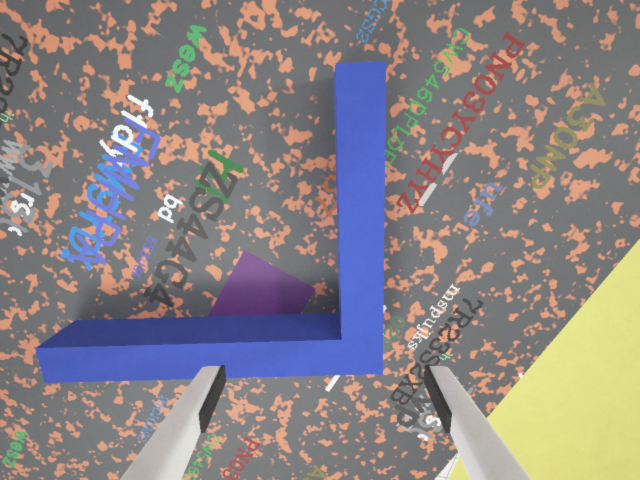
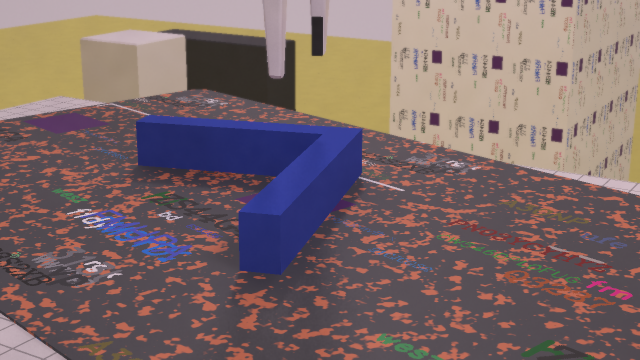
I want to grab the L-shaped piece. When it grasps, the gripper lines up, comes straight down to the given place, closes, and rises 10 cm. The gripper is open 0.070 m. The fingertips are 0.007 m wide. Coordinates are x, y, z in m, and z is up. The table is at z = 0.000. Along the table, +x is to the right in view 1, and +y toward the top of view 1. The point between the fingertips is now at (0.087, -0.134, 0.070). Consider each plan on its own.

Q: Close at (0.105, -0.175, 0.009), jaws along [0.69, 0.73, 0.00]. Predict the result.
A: A finger catches its edge, and pushes it aside.

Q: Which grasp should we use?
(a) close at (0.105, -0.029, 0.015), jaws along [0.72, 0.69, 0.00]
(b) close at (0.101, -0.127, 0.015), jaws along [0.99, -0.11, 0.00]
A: (b)

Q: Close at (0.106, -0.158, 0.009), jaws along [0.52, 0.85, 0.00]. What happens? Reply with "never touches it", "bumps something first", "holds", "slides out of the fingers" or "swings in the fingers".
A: slides out of the fingers

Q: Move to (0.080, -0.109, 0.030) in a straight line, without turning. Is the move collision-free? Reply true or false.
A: true

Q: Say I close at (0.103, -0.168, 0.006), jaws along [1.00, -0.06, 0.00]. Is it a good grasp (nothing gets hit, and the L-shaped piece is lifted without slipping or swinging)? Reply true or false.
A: false

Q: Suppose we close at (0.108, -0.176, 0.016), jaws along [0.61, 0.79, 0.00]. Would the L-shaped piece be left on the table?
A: Yes

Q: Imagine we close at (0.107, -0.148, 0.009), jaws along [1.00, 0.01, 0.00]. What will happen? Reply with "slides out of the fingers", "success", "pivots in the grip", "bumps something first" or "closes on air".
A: bumps something first
